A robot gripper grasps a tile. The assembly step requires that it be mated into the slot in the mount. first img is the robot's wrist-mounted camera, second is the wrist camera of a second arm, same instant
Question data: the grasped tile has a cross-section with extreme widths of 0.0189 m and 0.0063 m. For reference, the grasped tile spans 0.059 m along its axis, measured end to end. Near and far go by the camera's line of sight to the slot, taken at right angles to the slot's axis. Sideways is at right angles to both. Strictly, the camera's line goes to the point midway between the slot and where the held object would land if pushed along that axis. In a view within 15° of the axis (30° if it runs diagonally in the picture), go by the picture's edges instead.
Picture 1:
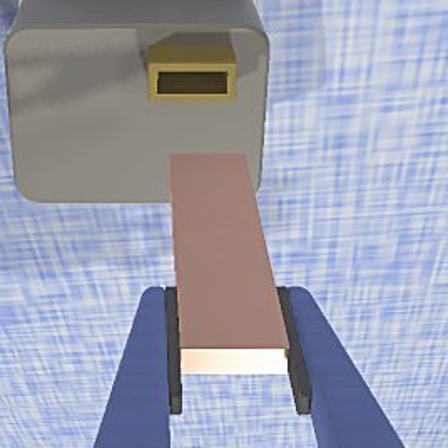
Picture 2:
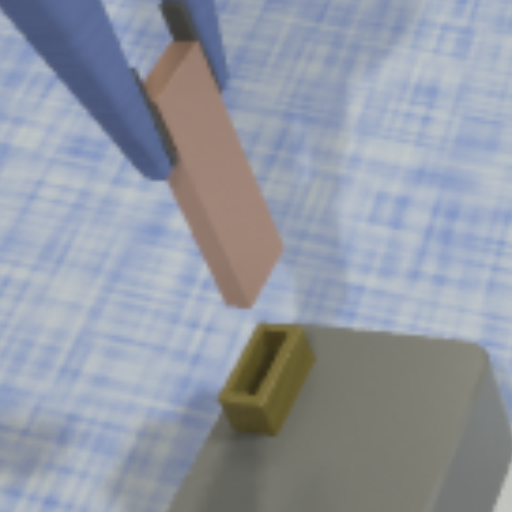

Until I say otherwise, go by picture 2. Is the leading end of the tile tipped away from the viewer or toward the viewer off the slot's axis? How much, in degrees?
1° away
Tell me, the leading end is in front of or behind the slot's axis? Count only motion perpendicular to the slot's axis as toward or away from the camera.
in front
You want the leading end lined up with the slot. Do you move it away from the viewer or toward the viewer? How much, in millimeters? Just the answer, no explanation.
4.1 mm away
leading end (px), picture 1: [207, 164]
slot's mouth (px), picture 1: [192, 82]
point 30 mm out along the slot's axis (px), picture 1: [200, 140]
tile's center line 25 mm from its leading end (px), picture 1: [216, 230]
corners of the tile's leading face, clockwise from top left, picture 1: [169, 153], [245, 153], [244, 174], [169, 174]
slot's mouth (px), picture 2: [259, 361]
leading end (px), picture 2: [256, 277]
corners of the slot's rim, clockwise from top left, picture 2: [263, 329], [289, 332], [256, 395], [229, 391]
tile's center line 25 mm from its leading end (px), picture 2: [219, 196]
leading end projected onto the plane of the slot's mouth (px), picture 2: [293, 358]
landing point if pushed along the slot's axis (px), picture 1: [199, 108]
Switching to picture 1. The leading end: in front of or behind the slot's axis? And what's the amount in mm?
8.6 mm behind
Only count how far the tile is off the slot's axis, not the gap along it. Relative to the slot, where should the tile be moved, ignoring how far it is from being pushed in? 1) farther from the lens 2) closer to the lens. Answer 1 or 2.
2
